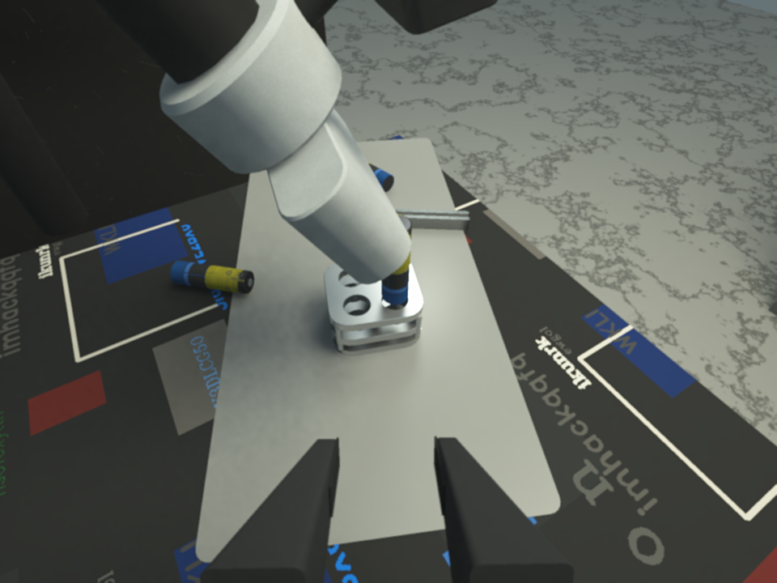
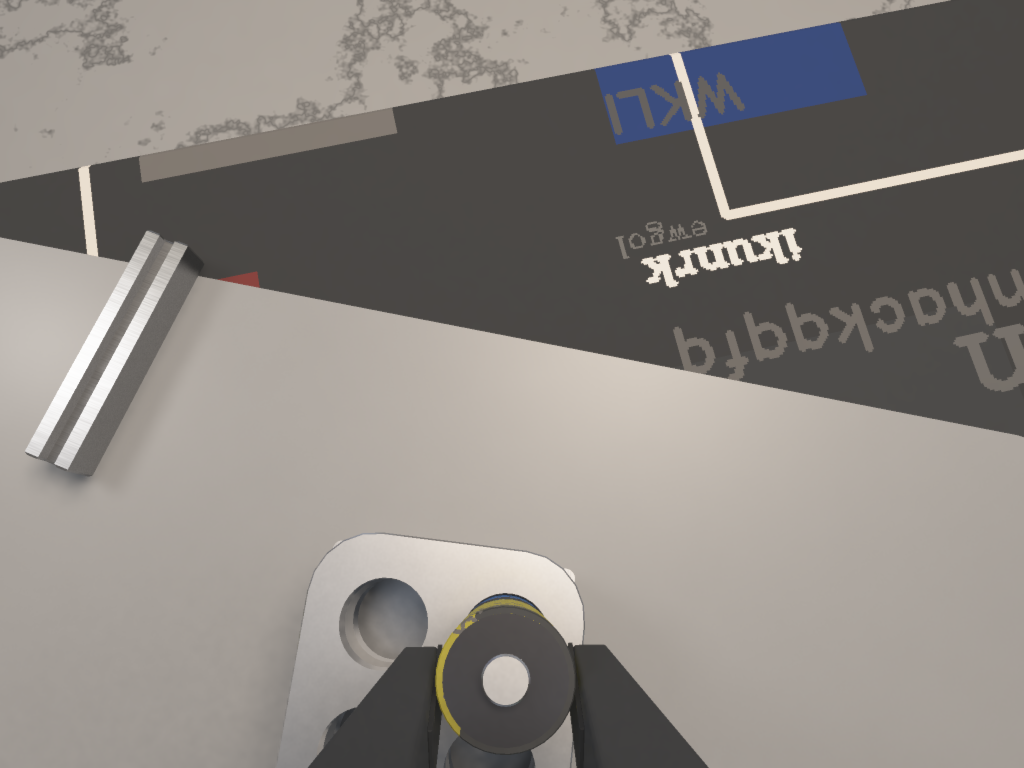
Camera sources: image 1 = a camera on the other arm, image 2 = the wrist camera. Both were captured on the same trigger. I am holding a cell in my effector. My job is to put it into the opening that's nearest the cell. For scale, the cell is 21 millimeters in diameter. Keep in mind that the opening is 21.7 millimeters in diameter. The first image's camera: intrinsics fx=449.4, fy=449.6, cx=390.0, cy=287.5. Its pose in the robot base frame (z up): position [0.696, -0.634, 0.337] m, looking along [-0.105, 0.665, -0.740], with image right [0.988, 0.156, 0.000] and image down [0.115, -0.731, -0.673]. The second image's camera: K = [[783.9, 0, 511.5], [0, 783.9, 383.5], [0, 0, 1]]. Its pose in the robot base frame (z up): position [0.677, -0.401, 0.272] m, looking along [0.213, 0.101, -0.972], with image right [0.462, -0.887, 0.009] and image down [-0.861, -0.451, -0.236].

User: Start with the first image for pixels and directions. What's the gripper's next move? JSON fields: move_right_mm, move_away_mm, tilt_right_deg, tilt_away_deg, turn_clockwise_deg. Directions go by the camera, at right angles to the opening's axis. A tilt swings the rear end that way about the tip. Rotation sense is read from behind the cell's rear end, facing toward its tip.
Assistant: {"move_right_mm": 0.1, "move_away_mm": -0.1, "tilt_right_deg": 0, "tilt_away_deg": 0, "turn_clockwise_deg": 0}
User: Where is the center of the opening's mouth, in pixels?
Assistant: [395, 299]
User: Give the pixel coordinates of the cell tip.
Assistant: [395, 294]
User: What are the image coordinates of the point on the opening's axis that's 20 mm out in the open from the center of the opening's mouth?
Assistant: [395, 281]
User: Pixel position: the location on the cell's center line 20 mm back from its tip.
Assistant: [395, 276]
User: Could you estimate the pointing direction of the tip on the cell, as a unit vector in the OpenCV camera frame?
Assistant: [0.00, 0.67, 0.74]
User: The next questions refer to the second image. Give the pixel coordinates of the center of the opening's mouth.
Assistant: [505, 639]
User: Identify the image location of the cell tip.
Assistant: [505, 641]
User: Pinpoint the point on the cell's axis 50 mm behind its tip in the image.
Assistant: [505, 664]
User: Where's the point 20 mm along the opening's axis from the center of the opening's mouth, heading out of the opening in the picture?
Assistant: [505, 646]
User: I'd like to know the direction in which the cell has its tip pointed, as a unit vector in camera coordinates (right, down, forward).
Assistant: [-0.01, 0.24, 0.97]
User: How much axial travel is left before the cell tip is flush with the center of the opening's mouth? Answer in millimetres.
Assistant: 5.0 mm
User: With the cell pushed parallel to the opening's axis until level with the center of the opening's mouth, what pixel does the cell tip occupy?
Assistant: [505, 639]
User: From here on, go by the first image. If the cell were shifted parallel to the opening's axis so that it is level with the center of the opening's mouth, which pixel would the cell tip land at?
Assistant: [395, 299]
